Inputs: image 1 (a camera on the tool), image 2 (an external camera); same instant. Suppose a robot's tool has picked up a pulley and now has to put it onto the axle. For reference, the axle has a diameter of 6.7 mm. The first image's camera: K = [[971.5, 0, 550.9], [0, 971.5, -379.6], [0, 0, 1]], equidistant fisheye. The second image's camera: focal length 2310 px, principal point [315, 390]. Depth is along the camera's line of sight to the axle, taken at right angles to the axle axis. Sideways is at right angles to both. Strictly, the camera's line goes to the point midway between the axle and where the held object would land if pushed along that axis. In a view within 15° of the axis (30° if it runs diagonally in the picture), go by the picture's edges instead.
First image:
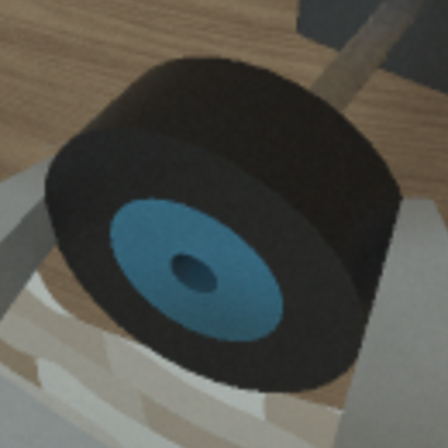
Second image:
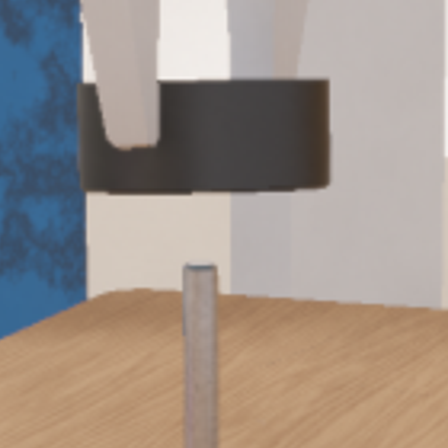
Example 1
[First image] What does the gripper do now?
Swing the pulley's tail end 3 deg left and 7 deg away from the camera, pivoting on its leading end. Move the pulley 0.7 mm left and 1.1 mm towards the camera. Then slide it straight on.
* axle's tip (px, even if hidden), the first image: [300, 130]
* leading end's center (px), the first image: [256, 189]
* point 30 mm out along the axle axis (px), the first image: [194, 253]
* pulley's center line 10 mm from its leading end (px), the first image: [226, 230]
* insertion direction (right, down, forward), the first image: [0.27, -0.15, 0.95]
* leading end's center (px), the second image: [205, 190]
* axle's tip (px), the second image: [200, 262]
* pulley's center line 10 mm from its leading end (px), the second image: [204, 135]
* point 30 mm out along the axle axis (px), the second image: [198, 100]
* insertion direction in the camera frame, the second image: [0.00, 0.97, 0.24]
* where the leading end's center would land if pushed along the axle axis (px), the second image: [206, 263]
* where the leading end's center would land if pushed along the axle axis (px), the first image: [300, 137]
